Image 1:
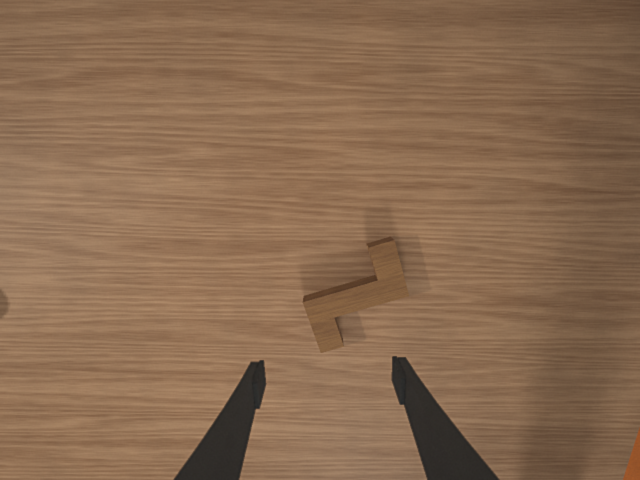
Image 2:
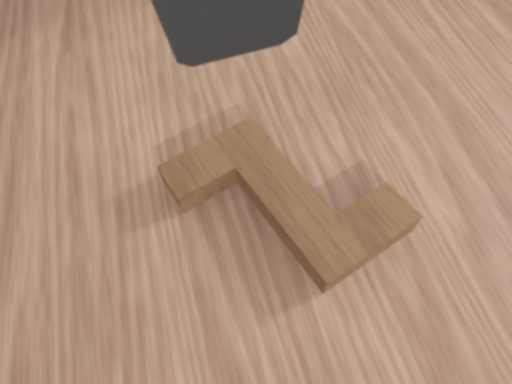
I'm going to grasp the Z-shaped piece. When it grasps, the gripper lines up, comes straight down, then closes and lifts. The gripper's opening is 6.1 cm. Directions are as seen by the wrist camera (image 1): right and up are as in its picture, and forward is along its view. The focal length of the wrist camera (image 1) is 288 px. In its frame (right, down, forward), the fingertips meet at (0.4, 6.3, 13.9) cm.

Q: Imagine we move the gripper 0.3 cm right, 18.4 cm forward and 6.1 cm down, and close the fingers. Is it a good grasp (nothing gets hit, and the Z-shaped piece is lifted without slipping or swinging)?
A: No
